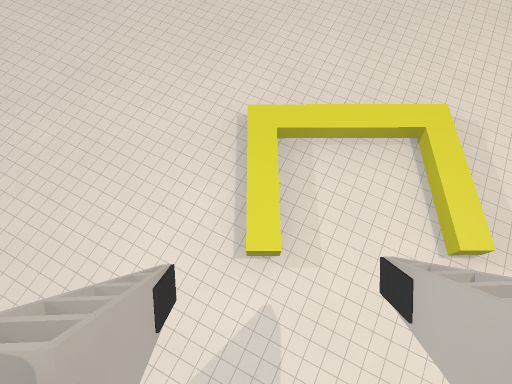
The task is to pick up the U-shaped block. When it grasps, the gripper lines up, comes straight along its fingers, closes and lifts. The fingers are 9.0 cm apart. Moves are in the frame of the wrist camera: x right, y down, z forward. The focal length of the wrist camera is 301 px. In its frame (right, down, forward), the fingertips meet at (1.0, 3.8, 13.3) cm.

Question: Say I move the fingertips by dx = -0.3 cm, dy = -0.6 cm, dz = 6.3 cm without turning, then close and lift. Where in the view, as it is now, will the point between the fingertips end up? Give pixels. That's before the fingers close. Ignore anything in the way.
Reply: (266, 240)

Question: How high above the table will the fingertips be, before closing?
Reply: 2.4 cm

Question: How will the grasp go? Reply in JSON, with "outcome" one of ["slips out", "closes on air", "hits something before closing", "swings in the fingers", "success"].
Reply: {"outcome": "closes on air"}
